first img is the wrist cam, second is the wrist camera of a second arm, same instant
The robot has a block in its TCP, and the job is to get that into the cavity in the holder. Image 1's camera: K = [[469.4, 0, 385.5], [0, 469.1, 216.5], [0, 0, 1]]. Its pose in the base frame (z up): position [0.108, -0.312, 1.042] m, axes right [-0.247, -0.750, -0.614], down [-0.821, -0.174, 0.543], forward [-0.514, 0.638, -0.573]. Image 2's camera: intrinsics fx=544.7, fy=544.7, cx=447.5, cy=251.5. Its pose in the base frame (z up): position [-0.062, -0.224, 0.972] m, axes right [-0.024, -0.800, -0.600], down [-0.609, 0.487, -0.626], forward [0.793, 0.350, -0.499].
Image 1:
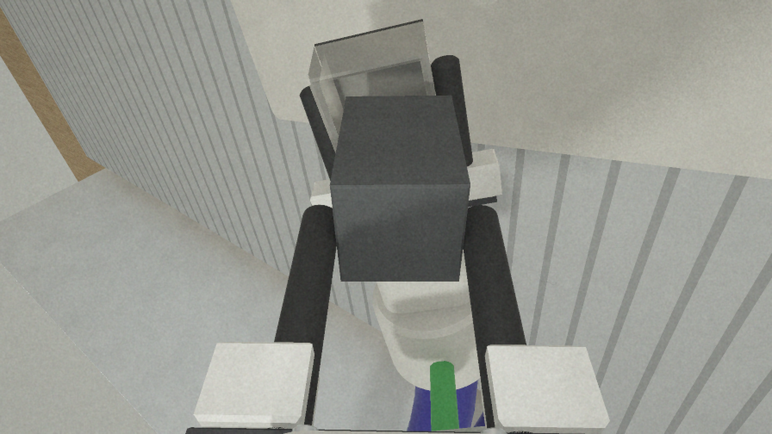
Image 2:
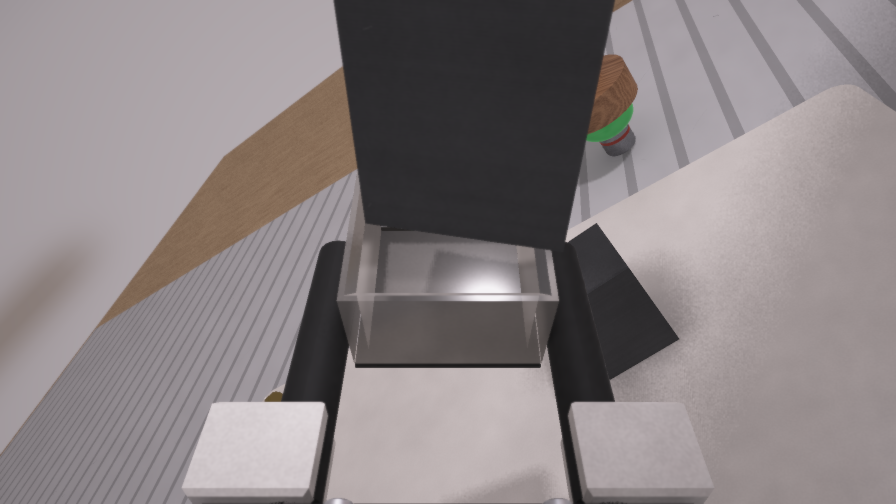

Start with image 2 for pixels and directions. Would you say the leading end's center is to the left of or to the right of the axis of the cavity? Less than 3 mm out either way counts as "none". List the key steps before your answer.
Leading end at (478, 180), cavity at (447, 219)
Gap along the axis ≈ 14.3 mm
Pushed straight in, it lands at (475, 226)
Its miss has a component of 28.0 px to the right
Scale that way ≈ 4.3 px/mm
Offset = 28.0 / 4.3 = 6.5 mm
=> Right
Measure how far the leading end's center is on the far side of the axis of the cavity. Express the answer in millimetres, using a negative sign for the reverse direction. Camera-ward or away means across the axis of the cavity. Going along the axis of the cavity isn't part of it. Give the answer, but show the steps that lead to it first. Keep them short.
Image 2: leading end at (478, 180), cavity at (447, 219)
Image 1: leading end at (398, 140), cavity at (380, 118)
Let g be the gap along the axis, d the offset away from image 2's camera, and s the offset to the right in image 2
s ≈ 6.5 mm
In image 2 it looks 8.1 mm out along the axis: 0.68 g + 0.73 d - 0.03 s = 8.1
In image 1 it looks 8.5 mm out along the axis: 0.55 g - 0.82 d - 0.16 s = 8.5
Solving: g = 14.4 mm, d = -2.0 mm
=> -2.0
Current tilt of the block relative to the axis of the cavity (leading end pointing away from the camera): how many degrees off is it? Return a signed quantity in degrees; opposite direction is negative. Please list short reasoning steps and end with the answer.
Leading end at (478, 180)
30 mm back along its center line: (485, 40)
If it were straight, that would be at (486, 49)
The difference has a component of 10.2 px further from the camera
At about 3.12 px/mm, that's 10.2 / 3.12 = 3.3 mm
Its rear end leans asin(3.3 / 30) = 6° that way, so its leading end points nearer to the camera
=> -6
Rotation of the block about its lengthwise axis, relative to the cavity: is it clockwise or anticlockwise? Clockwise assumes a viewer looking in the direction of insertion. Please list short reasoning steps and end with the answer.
Across its leading end, its midline runs from (396, 170) to (564, 191)
Matched to the cavity, that would run from (393, 180) to (563, 180)
So it's rolled about 12° clockwise
=> Clockwise
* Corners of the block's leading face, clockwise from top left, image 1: (348, 97), (449, 96), (443, 179), (354, 179)
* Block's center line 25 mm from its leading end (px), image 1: (399, 178)
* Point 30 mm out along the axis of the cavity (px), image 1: (381, 165)
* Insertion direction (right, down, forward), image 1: [-0.01, -0.71, 0.70]
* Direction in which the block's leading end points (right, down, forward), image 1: [0.01, -0.63, 0.77]
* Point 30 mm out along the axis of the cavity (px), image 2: (447, 112)
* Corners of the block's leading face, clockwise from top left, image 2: (417, 126), (569, 144), (558, 251), (370, 224)
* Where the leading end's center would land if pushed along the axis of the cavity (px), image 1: (397, 119)
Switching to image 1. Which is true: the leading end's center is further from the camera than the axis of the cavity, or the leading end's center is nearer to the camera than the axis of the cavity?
Further
